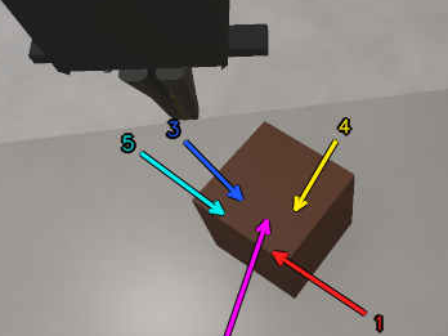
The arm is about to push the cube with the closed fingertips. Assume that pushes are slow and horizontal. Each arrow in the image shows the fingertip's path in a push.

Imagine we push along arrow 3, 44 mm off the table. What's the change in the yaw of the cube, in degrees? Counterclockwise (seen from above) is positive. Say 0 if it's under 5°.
16
